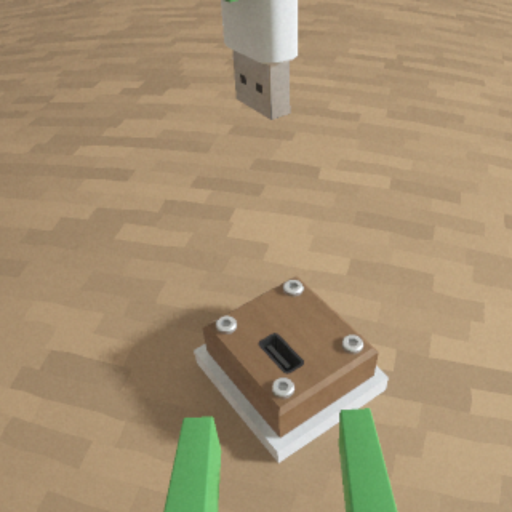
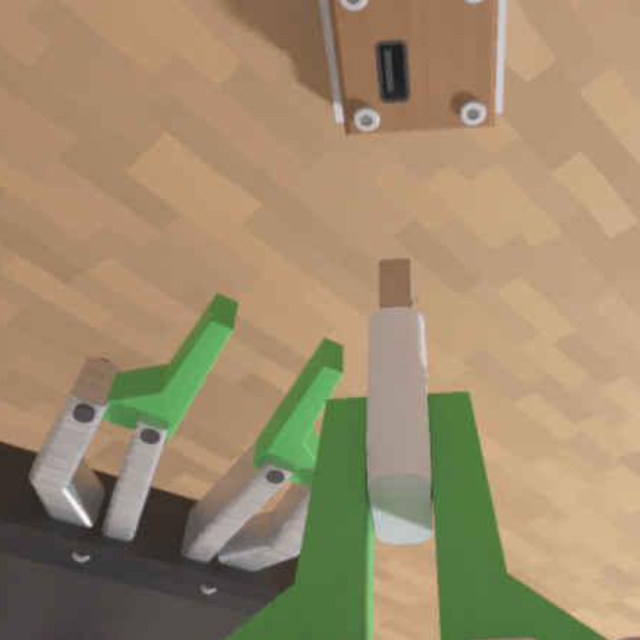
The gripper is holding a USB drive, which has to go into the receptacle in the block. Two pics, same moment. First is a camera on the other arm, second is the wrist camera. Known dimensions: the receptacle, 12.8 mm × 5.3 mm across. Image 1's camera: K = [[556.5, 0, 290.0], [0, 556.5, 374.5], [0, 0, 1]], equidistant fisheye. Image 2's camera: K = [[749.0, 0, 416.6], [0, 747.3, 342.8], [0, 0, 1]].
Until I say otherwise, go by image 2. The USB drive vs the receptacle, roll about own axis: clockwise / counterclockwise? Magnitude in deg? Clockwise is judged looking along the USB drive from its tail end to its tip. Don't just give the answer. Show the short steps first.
Across its tip, its midline runs from (382, 289) to (412, 287)
Matched to the receptacle, that would run from (382, 289) to (412, 287)
So it's rolled about 0°
So: 0°
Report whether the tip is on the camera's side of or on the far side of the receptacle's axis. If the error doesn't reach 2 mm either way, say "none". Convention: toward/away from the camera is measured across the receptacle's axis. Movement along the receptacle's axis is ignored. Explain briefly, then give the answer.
Image 2: tip at (397, 288), receptacle at (393, 72)
Image 1: tip at (262, 106), receptacle at (280, 353)
Let g be the gap along the axis, d the offset away from image 2's camera, and s the offset to the right in image 2
s ≈ 0.0 mm
In image 2 it looks 30.6 mm out along the axis: 0.45 g + 0.89 d = 30.6
In image 1 it looks 47.4 mm out along the axis: 0.61 g - 0.68 d + 0.41 s = 47.4
Solving: g = 74.2 mm, d = -3.1 mm
So: Camera's side
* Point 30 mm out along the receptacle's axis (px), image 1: (277, 277)
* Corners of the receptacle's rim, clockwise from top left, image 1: (260, 343), (275, 334), (302, 362), (286, 372)
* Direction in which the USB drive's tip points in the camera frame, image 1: [0.01, 0.57, 0.82]
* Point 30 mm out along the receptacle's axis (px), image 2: (394, 146)
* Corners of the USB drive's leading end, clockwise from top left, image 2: (379, 258), (410, 256), (414, 315), (385, 317)
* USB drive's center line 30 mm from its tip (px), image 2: (400, 453)
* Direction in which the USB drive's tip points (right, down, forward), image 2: [-0.03, -0.73, 0.69]
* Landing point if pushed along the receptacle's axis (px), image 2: (392, 58)
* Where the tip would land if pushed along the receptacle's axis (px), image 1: (274, 345)
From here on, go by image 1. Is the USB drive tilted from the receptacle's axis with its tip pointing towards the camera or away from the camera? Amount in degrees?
0°
